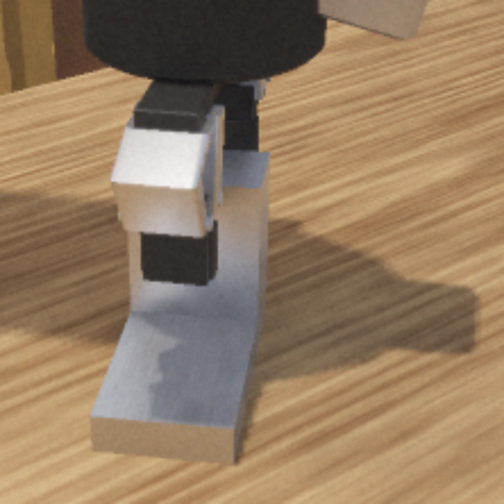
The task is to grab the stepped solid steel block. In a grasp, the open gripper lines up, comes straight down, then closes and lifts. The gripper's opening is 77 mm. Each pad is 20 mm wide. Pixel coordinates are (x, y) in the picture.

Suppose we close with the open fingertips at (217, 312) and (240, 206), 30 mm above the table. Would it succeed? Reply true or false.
true
